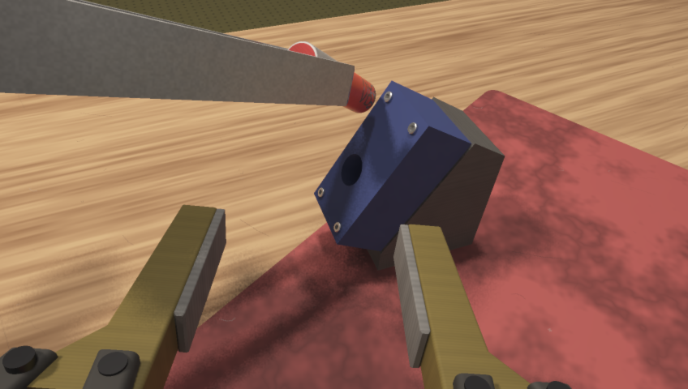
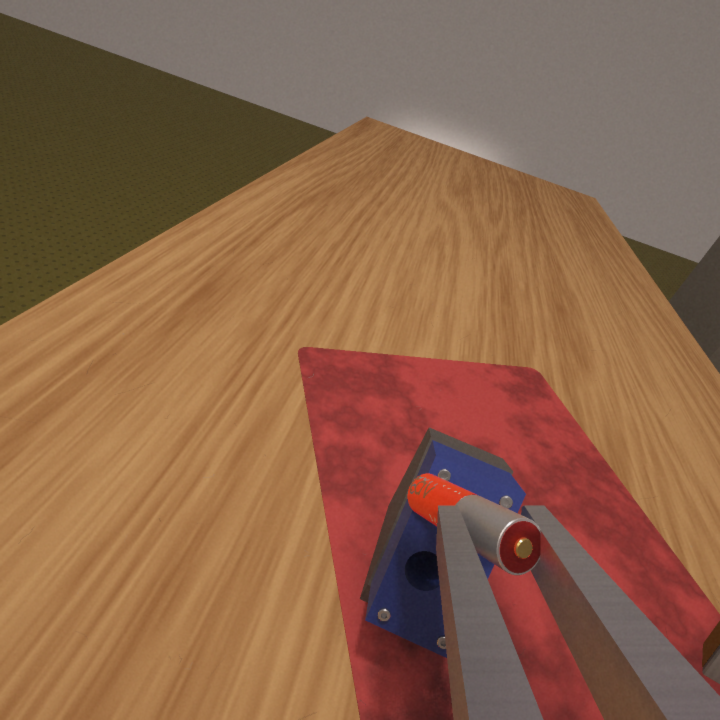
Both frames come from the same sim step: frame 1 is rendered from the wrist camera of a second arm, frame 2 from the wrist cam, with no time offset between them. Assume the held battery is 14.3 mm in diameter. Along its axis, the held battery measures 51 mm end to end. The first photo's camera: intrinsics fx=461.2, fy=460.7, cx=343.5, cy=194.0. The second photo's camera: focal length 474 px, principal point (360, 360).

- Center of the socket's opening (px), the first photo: (351, 169)
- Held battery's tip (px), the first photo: (361, 96)
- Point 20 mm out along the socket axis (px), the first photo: (315, 159)
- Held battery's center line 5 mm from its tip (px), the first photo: (356, 94)
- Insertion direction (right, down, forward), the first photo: [0.78, 0.19, 0.60]
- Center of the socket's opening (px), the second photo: (425, 571)
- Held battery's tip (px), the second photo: (425, 493)
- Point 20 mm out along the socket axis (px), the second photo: (427, 600)
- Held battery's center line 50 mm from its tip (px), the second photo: (521, 547)
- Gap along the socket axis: 9.2 mm
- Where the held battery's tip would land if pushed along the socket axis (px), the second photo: (424, 485)
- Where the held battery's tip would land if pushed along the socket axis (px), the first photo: (376, 103)
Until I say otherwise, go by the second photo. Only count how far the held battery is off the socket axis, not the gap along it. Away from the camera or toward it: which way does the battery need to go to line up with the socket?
away
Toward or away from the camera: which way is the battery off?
Toward the camera
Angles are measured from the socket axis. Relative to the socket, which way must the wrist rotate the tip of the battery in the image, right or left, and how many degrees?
Right, 26 degrees
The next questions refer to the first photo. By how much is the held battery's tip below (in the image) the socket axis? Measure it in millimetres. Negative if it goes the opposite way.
-31.8
